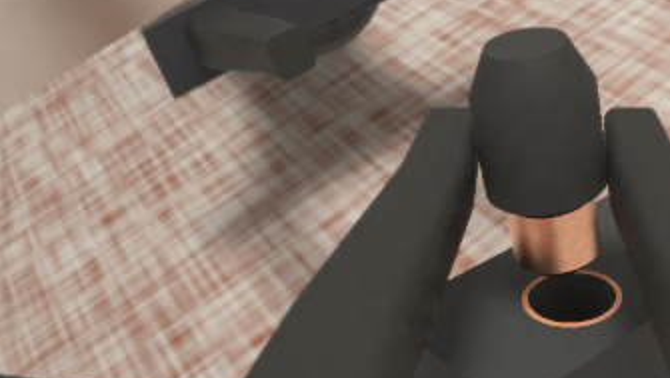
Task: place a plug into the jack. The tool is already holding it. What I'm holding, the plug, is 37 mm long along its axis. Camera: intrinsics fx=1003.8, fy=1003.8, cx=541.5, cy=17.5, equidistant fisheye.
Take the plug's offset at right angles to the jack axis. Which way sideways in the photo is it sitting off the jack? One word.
left

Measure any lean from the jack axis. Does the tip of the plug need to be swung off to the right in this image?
No.

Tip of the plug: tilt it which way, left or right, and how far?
5° to the left
